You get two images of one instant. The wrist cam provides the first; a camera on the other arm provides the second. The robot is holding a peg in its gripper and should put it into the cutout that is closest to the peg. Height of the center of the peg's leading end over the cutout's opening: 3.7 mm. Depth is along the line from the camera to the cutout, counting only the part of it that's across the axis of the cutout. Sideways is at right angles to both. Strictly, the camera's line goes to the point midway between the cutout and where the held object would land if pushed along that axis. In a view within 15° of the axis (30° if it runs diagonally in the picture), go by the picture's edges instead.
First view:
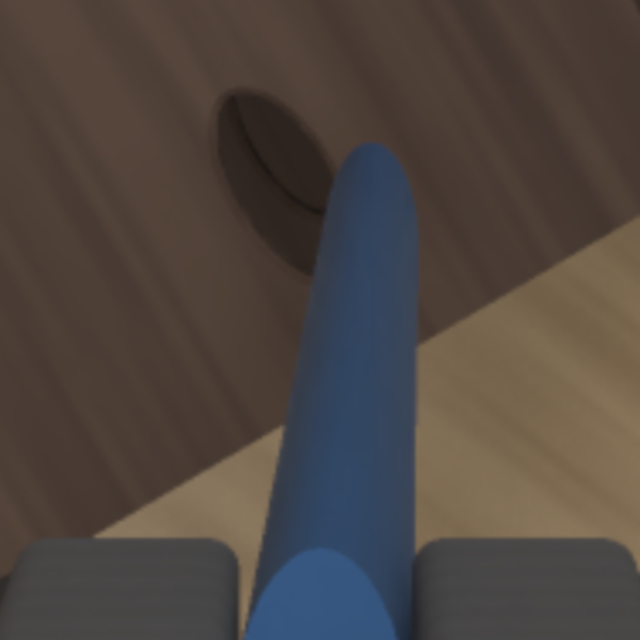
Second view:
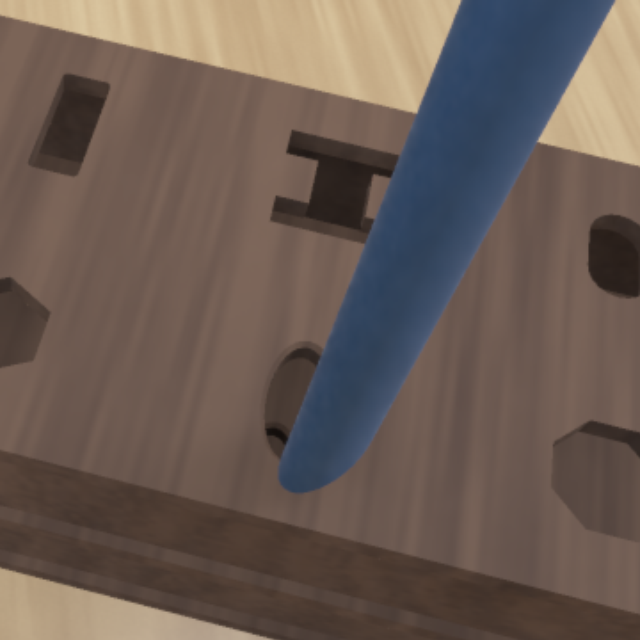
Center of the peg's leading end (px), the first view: x=370, y=245
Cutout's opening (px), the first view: x=282, y=186
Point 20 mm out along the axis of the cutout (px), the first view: x=273, y=241
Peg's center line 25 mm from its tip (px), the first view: x=363, y=321
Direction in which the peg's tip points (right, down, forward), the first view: [0.04, 0.01, 1.00]
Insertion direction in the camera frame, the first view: [0.01, 0.00, 1.00]
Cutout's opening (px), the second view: x=298, y=400
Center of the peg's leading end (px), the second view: x=328, y=444
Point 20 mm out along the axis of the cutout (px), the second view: x=334, y=315
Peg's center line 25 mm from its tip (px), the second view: x=382, y=332
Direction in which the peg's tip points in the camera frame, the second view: [-0.06, 0.48, 0.88]
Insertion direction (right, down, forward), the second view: [-0.08, 0.46, 0.89]
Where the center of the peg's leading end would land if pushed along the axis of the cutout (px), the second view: x=322, y=457
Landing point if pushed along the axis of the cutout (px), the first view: x=370, y=235
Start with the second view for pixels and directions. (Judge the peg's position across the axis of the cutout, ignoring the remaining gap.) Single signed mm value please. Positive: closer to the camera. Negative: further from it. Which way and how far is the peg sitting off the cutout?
6.3
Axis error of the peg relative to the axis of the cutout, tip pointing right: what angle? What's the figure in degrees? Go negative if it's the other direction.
+1.1
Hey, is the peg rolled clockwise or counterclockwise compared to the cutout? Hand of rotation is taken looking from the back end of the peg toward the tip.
Clockwise
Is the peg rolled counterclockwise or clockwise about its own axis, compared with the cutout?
Clockwise
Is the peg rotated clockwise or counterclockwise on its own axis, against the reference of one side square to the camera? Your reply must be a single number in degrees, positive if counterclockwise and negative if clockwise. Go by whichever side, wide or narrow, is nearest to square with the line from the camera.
-17.6
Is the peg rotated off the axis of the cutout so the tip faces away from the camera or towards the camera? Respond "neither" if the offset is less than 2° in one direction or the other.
neither
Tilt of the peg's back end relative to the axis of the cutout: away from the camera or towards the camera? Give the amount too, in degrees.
0.9° away
